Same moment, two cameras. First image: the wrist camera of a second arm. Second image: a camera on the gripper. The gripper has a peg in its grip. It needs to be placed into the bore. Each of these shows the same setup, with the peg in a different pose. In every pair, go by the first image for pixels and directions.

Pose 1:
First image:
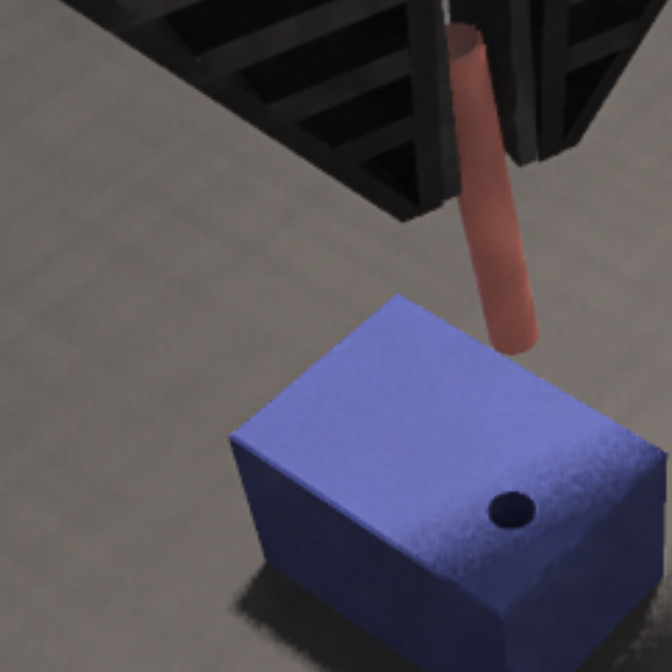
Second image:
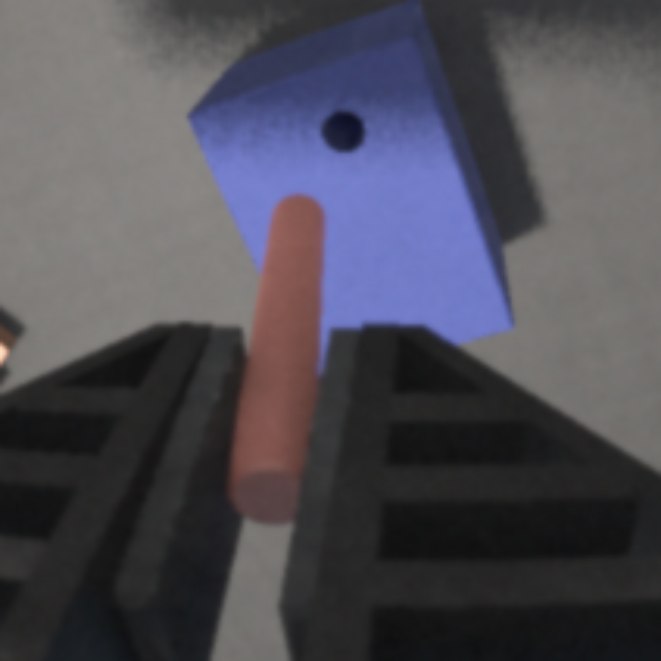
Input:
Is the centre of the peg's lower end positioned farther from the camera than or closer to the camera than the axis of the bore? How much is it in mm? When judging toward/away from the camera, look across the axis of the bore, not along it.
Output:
closer, 1.2 mm
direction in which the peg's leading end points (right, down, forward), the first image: [0.10, 0.50, 0.86]
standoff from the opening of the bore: 29.6 mm

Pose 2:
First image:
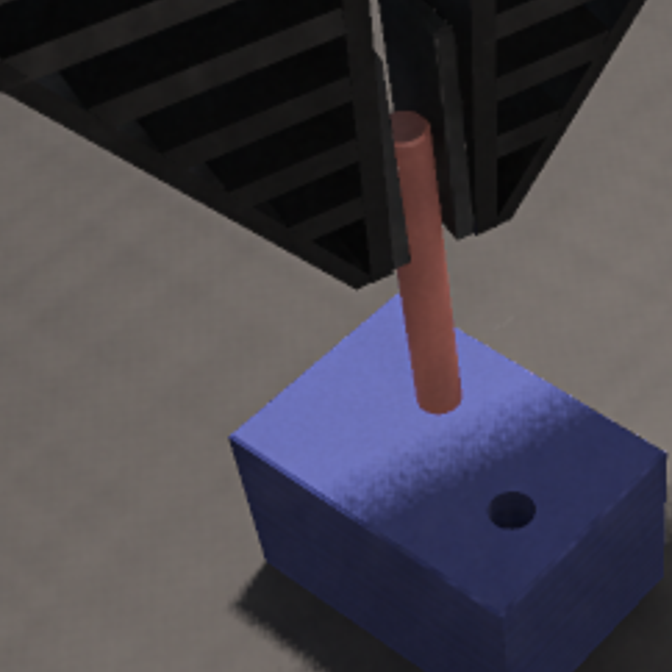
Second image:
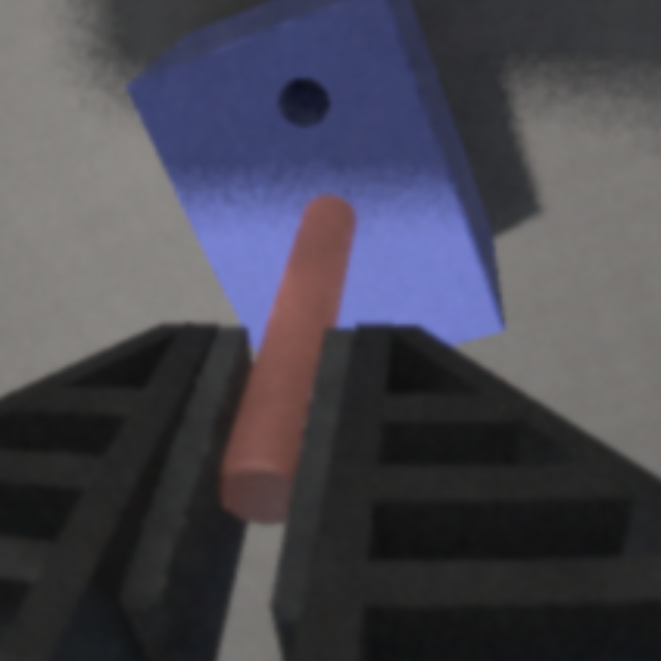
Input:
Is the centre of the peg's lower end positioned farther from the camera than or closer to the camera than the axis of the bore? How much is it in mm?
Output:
farther, 3.7 mm
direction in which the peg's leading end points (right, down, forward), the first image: [0.02, 0.54, 0.84]
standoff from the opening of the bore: 16.2 mm

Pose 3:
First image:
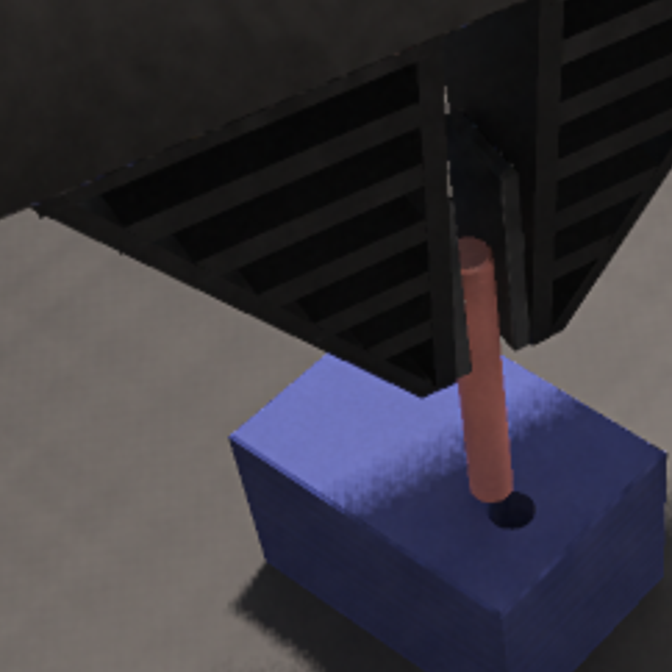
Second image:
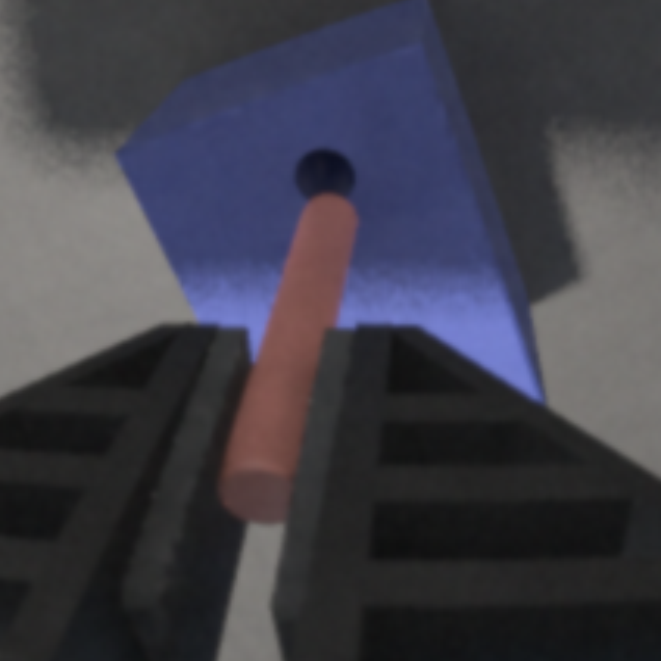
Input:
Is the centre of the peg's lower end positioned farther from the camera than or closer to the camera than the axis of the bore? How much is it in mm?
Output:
farther, 3.4 mm
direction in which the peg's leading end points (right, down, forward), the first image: [0.02, 0.54, 0.84]
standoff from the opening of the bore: 0.4 mm

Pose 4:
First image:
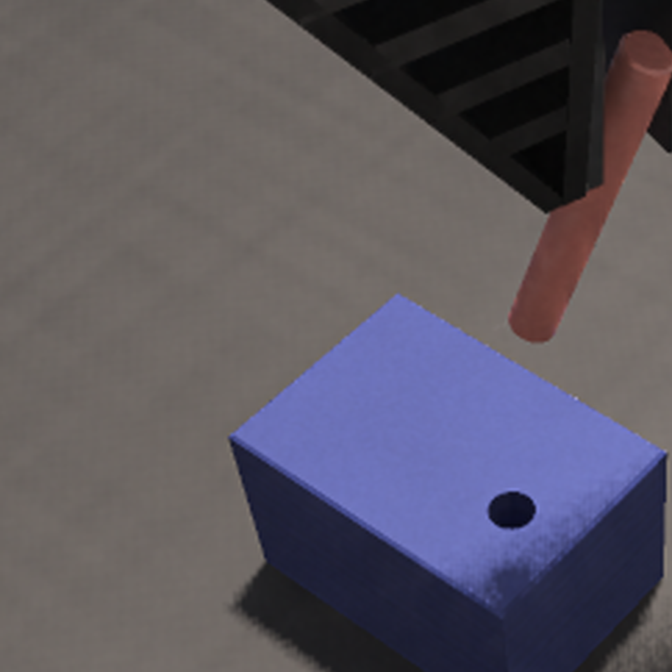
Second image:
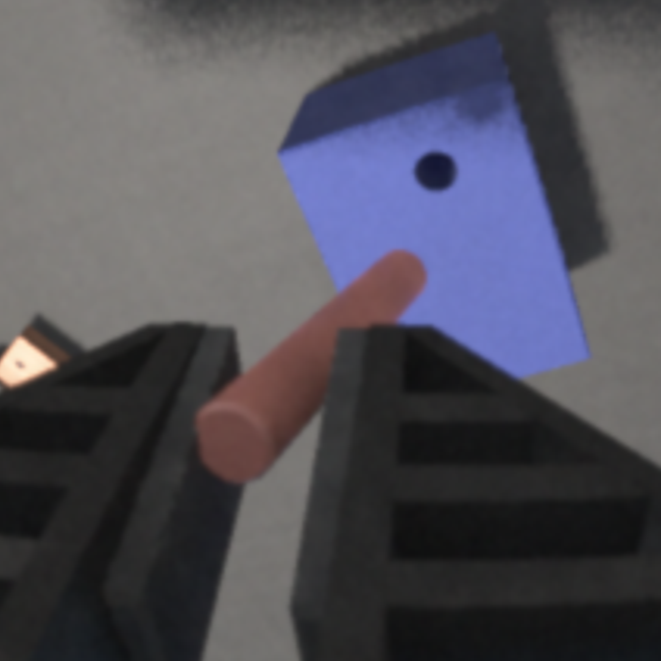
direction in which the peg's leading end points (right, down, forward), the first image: [-0.29, 0.45, 0.85]
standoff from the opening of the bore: 30.3 mm
